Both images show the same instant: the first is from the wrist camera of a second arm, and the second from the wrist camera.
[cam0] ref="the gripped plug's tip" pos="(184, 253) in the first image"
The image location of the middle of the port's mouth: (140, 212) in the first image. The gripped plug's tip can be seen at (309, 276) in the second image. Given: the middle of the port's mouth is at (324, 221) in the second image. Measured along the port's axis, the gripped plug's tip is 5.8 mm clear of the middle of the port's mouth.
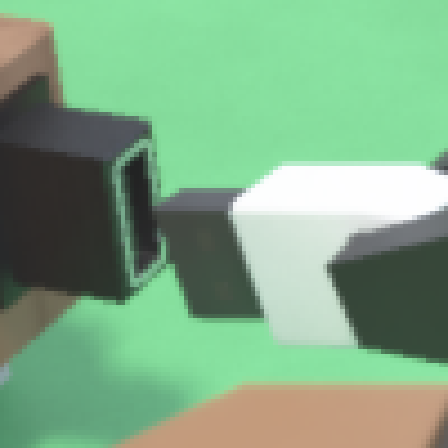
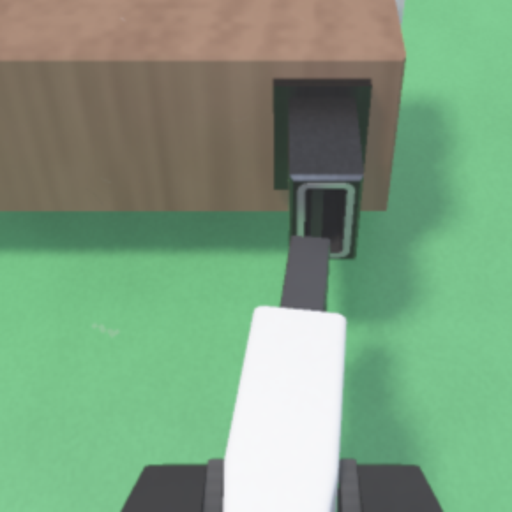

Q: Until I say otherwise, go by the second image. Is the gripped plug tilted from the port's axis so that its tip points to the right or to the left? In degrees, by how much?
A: 6.1 degrees right
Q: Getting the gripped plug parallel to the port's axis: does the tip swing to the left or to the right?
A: left
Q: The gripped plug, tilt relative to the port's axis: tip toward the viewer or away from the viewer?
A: away
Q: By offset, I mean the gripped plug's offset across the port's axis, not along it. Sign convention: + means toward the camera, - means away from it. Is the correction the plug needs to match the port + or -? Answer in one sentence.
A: The correction is +.
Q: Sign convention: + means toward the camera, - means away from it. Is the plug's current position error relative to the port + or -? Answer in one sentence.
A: The error is -.
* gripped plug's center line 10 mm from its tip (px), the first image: (263, 255)
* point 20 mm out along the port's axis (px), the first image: (321, 244)
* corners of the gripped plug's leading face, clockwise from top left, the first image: (150, 208), (180, 187), (218, 297), (188, 320)
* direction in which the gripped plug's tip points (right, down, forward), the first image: [-0.85, 0.02, 0.53]
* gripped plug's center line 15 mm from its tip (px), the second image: (295, 387)
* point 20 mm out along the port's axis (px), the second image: (333, 388)
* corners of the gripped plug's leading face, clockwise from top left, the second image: (290, 233), (330, 237), (326, 317), (289, 313)
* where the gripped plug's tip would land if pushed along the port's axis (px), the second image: (307, 234)
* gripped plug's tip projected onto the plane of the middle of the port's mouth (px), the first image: (132, 244)
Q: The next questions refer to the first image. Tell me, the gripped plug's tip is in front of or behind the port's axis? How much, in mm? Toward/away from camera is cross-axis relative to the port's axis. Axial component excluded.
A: 0 mm
